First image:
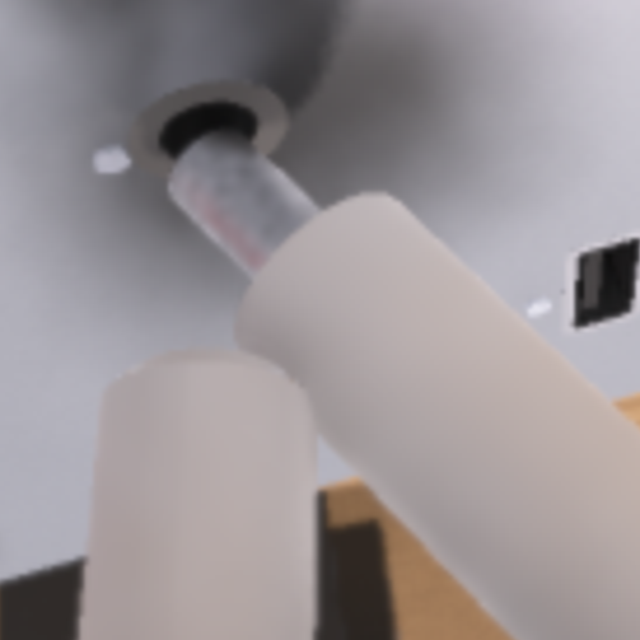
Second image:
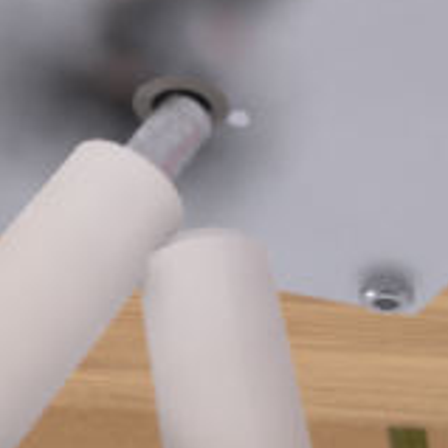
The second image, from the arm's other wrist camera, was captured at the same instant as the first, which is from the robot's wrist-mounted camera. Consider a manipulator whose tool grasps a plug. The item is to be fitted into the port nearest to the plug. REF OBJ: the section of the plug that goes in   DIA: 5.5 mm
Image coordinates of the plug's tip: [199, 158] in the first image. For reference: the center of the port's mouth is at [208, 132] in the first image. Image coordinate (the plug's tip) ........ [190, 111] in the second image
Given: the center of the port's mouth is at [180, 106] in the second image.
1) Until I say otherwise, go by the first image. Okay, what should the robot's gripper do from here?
Swing the plug's tail end 25.6° left, pivoting on its tip. Move the plug 0.0009 m right and 0.0009 m towards the camera. Then guide it straight in.
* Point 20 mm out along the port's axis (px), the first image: [290, 436]
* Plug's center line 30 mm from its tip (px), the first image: [558, 513]
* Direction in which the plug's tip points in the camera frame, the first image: [-0.69, -0.64, 0.33]
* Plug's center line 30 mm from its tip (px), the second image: [3, 342]
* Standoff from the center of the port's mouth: 0.0010 m
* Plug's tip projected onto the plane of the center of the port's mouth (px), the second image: [191, 103]
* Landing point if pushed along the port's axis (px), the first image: [195, 144]

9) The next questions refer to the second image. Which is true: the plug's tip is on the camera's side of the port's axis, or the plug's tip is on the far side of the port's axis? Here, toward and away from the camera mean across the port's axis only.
Camera's side
